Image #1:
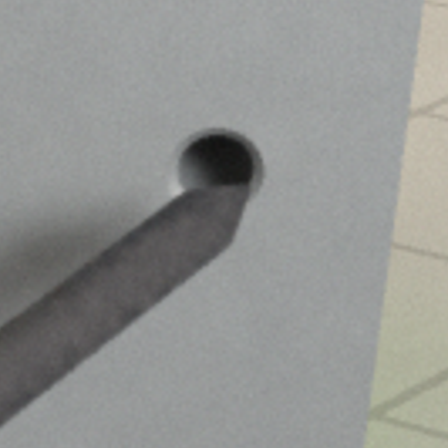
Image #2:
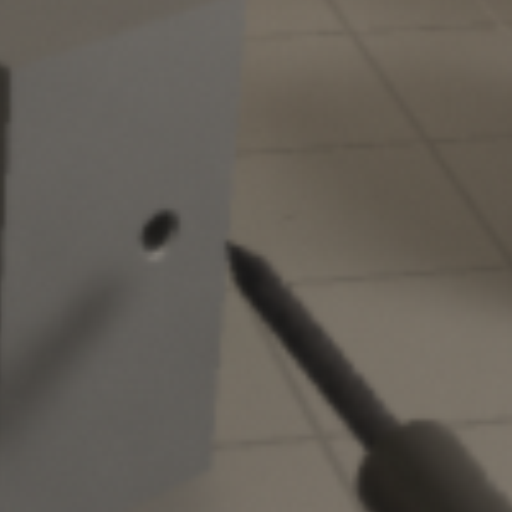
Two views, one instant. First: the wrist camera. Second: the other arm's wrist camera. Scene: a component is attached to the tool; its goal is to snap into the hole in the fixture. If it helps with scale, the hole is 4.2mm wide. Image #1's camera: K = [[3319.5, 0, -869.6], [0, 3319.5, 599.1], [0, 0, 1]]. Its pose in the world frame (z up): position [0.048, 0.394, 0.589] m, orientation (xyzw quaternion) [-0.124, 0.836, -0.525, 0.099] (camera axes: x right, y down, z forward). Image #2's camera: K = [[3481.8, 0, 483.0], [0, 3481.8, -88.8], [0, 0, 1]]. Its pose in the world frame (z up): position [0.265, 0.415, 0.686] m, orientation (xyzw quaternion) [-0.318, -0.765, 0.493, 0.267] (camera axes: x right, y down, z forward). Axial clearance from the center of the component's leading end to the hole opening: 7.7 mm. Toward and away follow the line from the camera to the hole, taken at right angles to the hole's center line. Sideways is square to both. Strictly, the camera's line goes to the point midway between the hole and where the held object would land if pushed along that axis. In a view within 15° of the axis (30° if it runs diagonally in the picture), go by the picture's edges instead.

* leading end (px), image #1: (245, 188)
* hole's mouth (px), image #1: (215, 172)
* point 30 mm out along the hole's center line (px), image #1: (194, 361)
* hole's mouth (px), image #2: (159, 235)
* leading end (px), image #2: (228, 243)
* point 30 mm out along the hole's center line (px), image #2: (384, 354)
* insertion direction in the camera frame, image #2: [-0.75, -0.31, 0.58]
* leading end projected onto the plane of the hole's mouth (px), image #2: (172, 214)
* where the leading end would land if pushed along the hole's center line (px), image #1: (249, 146)
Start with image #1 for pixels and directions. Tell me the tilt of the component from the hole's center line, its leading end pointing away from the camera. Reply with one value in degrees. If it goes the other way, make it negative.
-2.7
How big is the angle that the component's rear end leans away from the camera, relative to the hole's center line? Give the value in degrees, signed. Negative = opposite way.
2.7
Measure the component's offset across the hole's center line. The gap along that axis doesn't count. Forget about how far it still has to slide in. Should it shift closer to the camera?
No
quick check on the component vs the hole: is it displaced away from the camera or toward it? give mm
toward the camera, 1.7 mm
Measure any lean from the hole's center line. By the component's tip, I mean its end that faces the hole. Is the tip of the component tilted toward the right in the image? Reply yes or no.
yes
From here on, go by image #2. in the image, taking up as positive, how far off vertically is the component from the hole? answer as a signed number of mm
+2.4 mm
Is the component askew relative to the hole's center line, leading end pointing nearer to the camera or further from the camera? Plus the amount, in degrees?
16.0° further
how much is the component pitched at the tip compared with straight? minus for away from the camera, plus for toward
-16.0°
